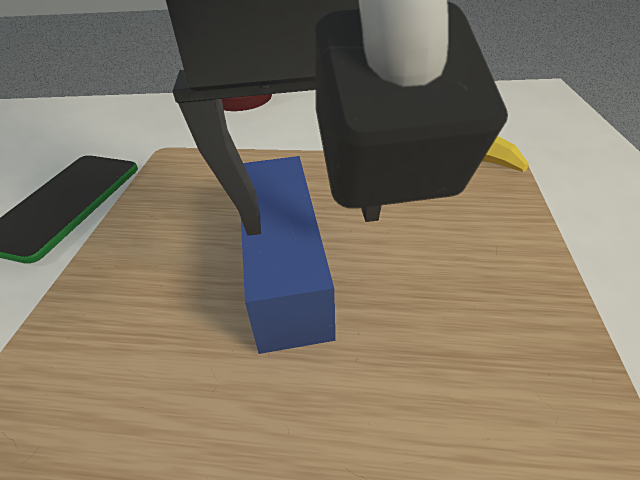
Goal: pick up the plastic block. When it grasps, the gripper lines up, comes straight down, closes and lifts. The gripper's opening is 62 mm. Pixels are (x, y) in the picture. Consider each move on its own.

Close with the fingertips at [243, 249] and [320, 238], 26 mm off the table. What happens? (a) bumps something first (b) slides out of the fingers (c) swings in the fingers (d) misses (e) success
e

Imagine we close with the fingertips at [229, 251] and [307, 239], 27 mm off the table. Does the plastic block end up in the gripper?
No.

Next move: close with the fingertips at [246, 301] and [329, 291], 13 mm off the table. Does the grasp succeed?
Yes.

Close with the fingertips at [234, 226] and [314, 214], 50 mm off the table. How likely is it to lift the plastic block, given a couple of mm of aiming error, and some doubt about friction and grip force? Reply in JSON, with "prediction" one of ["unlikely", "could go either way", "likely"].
{"prediction": "could go either way"}

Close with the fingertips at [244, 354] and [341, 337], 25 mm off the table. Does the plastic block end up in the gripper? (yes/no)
no

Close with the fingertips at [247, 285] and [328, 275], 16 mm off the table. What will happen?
It's held firmly, and lifts cleanly.

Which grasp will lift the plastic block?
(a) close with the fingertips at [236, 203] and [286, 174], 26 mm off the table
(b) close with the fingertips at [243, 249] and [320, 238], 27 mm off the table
(b)
